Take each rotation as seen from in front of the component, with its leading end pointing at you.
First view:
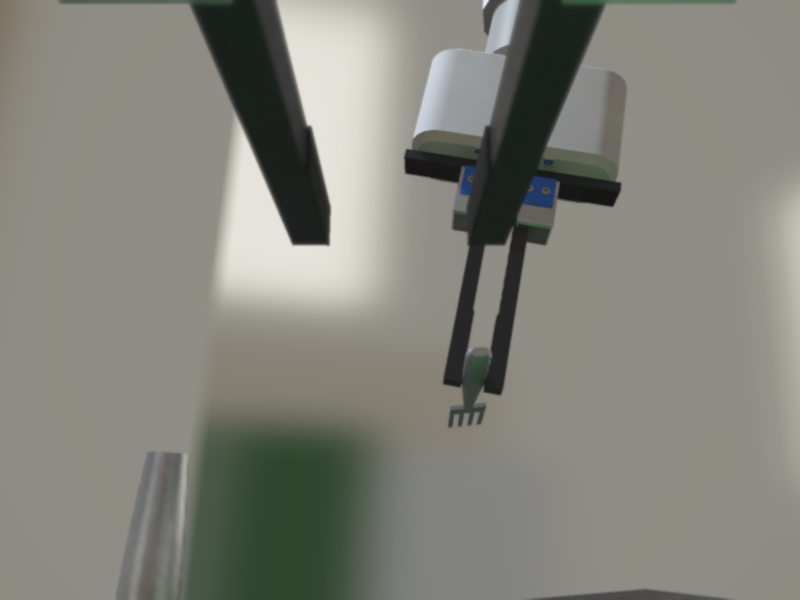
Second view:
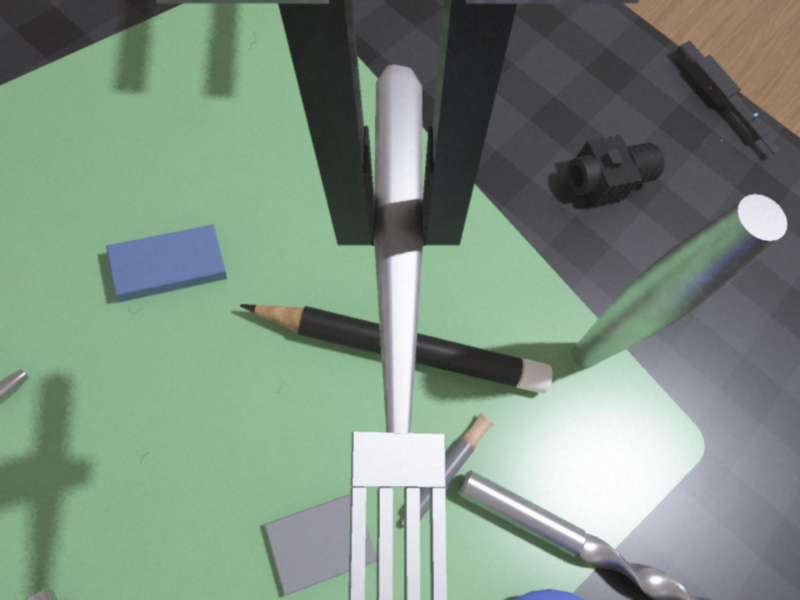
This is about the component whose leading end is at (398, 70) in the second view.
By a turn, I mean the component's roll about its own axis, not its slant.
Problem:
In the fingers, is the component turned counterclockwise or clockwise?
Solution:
Counterclockwise
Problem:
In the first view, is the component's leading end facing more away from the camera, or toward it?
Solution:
Toward
